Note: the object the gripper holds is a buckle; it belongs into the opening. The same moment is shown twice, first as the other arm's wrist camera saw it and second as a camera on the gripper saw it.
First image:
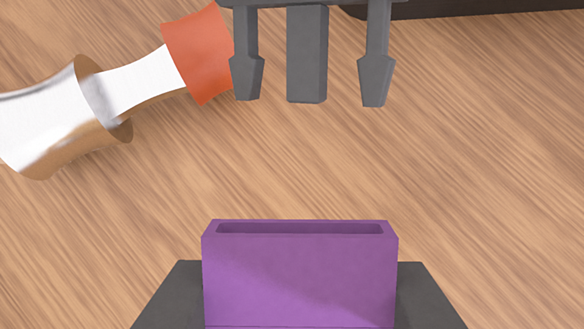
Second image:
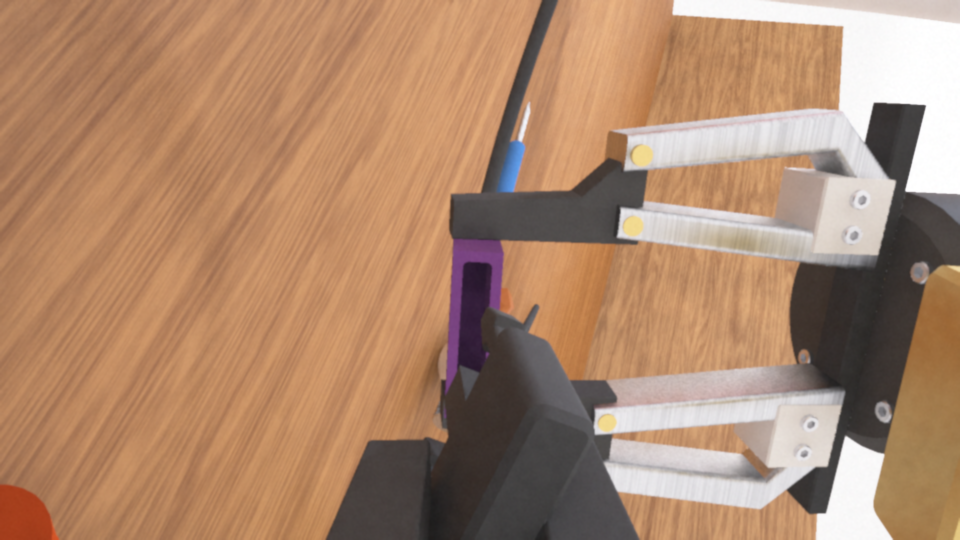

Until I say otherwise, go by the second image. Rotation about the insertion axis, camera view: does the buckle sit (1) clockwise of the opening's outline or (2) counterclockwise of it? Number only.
1
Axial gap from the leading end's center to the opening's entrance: 24.6 mm
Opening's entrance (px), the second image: [473, 338]
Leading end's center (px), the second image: [465, 385]
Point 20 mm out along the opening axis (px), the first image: [299, 127]
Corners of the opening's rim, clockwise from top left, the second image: [463, 261], [492, 262], [482, 410], [454, 409]
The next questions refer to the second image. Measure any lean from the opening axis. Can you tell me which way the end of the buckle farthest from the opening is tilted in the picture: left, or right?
Right
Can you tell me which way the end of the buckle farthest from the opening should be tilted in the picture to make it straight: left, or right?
Left
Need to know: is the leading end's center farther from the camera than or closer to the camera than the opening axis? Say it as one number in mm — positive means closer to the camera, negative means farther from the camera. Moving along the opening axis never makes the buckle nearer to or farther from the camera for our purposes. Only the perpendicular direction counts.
1.6
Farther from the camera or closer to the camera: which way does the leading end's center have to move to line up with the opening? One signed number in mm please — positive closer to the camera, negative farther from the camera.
-1.6
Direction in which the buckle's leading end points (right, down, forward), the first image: [0.00, 0.96, 0.27]
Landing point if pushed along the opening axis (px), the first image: [306, 224]
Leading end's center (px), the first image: [306, 102]
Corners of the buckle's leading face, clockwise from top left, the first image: [234, 100], [246, 98], [385, 104], [380, 107]
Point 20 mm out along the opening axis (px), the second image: [475, 381]
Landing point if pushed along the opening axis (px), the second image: [464, 331]
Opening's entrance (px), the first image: [299, 227]
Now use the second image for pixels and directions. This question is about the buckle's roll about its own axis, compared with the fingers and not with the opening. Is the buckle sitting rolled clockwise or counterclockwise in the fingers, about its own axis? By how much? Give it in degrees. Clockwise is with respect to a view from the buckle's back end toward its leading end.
Clockwise, 26°
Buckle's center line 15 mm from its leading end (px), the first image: [308, 19]
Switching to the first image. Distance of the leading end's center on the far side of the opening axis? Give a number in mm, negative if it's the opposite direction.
2.0
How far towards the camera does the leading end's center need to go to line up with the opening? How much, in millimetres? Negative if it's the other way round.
2.0
